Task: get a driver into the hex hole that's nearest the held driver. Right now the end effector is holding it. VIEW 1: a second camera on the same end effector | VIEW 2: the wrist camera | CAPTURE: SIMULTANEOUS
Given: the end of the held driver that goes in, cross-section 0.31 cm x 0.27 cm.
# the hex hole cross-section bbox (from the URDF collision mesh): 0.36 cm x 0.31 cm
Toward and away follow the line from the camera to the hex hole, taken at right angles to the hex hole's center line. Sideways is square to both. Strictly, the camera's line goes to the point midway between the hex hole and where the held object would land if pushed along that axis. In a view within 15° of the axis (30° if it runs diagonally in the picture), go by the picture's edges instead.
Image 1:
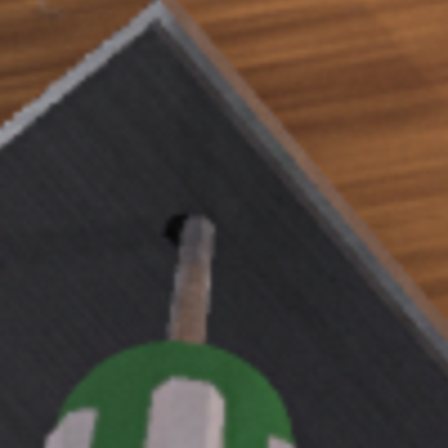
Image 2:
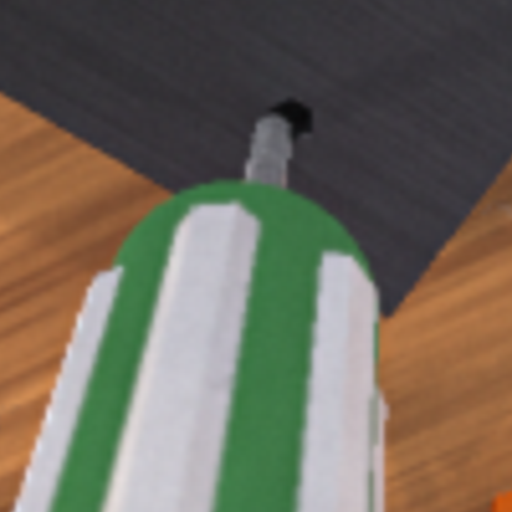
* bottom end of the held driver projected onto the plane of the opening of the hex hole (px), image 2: (273, 130)
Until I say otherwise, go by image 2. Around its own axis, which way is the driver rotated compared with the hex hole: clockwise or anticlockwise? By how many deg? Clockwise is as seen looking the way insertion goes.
Unclear from this view: probably between 14.0 deg clockwise and 19.0 deg anticlockwise. A closer look or another angle would help.
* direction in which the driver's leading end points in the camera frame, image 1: [-0.07, -0.24, 0.97]
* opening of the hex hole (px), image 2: (290, 121)
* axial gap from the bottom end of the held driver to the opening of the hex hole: 0.4 mm
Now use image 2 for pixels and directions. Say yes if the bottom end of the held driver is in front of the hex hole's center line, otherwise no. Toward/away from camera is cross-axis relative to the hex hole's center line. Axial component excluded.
no
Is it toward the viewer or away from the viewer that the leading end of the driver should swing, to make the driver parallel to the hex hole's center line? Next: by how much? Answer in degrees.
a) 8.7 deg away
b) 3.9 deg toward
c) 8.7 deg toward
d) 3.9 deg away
c
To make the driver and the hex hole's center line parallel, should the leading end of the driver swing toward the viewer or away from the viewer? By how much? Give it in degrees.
8.7 deg toward
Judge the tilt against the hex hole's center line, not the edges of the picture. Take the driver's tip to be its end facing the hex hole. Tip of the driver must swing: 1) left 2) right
1
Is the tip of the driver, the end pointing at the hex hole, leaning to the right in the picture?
Yes
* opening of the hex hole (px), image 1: (182, 231)
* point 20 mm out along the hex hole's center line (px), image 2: (303, 244)
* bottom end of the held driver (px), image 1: (198, 228)
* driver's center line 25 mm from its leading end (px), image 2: (254, 244)
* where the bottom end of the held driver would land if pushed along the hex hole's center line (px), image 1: (198, 227)
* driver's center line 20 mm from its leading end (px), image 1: (186, 331)
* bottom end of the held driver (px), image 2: (273, 132)
